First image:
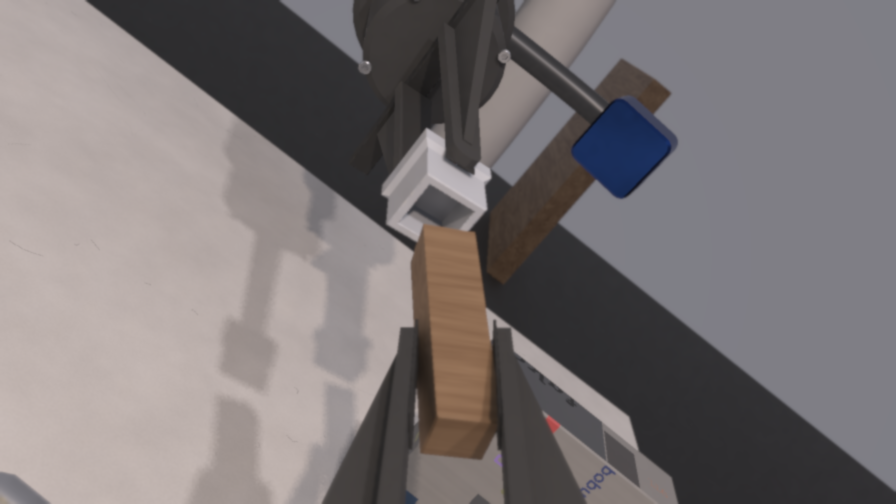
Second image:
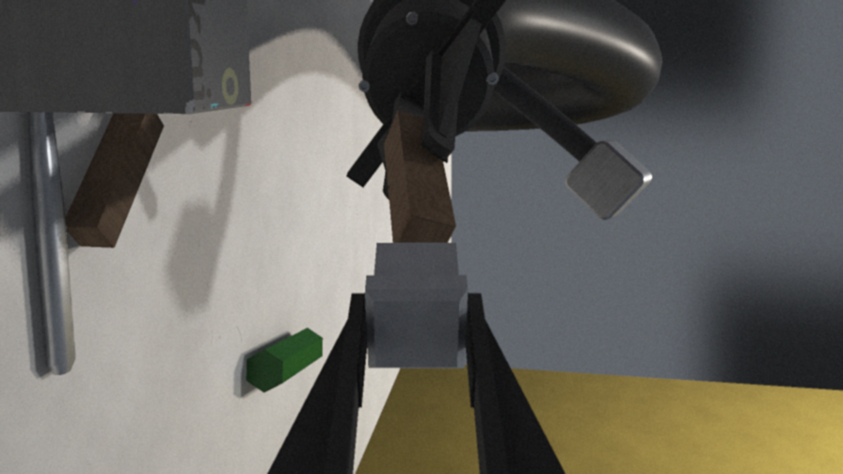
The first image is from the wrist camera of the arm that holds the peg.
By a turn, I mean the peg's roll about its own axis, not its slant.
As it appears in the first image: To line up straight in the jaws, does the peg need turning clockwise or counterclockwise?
Counterclockwise

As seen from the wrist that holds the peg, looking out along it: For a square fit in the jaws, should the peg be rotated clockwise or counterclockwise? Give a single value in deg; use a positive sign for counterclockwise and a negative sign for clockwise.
16

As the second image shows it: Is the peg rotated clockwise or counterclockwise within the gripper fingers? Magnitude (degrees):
16° counterclockwise

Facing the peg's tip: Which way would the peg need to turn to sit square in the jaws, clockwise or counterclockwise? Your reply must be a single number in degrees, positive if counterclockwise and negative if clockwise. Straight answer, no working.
-16
